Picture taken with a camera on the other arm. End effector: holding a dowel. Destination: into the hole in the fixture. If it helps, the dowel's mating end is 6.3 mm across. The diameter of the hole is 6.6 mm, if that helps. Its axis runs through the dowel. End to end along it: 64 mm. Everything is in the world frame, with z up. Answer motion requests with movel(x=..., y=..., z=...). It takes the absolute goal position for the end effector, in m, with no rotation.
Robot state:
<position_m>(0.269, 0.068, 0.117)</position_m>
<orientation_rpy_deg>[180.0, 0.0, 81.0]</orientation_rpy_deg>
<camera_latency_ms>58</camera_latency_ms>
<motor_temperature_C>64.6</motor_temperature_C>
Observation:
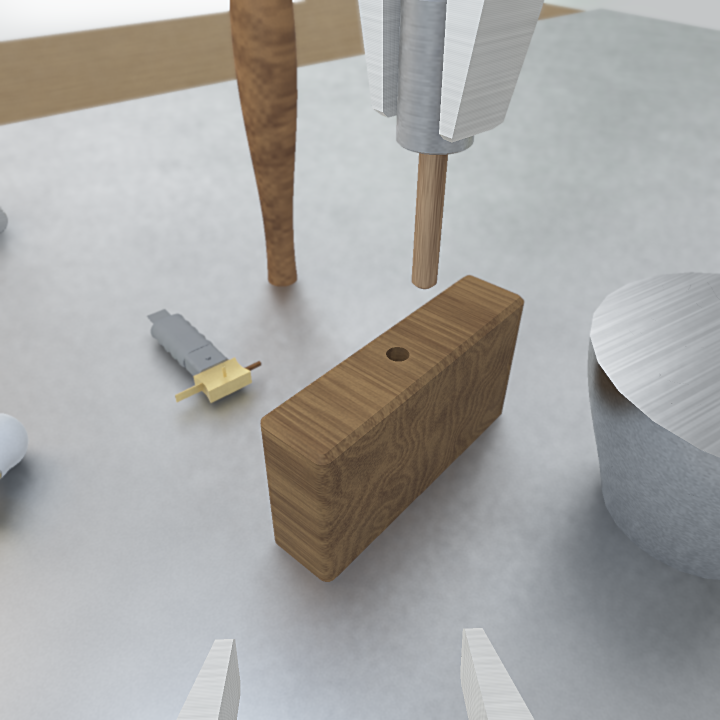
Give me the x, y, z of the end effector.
(0.269, 0.068, 0.117)
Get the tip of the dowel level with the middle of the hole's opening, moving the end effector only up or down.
movel(x=0.269, y=0.068, z=0.090)
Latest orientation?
[180.0, 0.0, 81.0]
